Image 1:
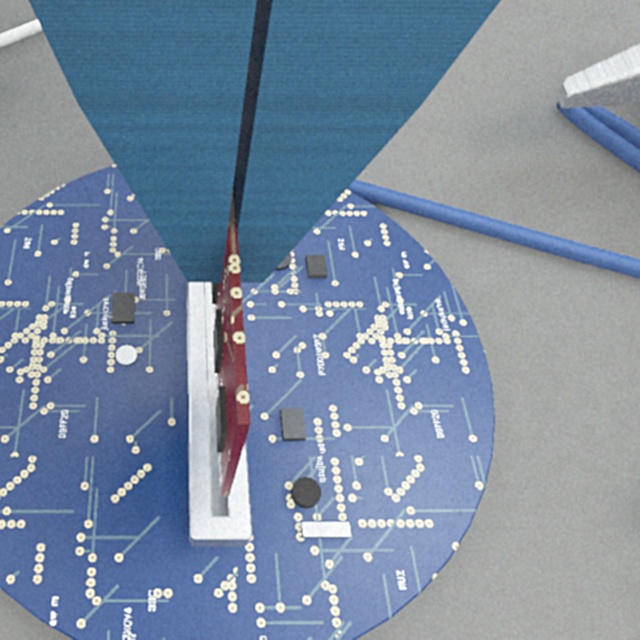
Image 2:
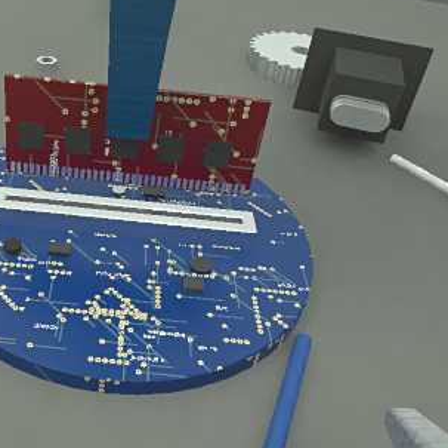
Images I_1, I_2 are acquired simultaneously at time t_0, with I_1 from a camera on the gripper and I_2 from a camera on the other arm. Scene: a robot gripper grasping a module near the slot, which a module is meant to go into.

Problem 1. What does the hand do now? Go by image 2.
It's lined up and straight, so guide it straight in.

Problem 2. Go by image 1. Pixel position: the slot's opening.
[213, 332]

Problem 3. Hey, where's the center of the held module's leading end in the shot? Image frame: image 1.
[216, 307]

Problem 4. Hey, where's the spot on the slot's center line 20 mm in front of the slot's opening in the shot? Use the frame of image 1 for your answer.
[220, 278]

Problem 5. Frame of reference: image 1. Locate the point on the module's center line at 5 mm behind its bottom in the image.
[218, 293]

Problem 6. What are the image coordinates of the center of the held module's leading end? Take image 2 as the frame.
[126, 182]

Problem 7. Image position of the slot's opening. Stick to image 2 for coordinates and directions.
[124, 208]

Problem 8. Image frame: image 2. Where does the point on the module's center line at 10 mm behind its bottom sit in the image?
[130, 155]

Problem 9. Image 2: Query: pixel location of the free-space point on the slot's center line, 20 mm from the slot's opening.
[129, 155]

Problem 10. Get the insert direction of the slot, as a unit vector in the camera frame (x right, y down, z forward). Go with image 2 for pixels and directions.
[-0.08, 0.83, 0.56]

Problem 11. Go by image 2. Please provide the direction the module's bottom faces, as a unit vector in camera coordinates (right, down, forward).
[-0.08, 0.83, 0.56]

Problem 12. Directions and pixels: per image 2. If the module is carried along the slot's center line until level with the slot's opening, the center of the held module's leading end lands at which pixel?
[124, 208]

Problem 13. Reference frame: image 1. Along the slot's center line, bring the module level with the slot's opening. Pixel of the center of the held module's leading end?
[213, 332]

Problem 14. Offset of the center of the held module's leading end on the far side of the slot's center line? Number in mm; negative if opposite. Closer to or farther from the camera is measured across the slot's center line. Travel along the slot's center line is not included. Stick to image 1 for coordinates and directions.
0
